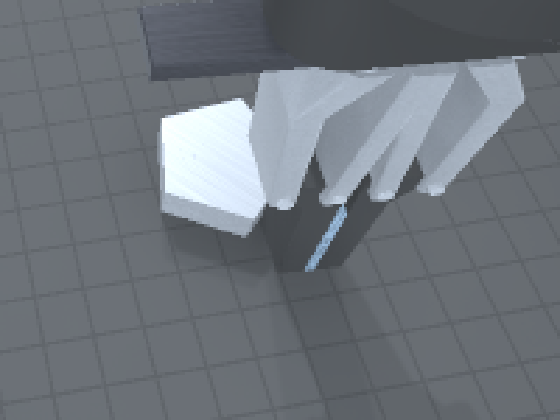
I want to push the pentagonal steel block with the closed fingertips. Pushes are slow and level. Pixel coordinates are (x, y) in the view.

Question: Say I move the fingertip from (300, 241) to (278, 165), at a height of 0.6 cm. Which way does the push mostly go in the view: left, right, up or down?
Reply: up

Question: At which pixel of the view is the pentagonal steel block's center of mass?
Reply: (220, 165)

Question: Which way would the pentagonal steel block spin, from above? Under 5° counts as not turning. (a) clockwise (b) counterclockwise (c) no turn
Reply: b
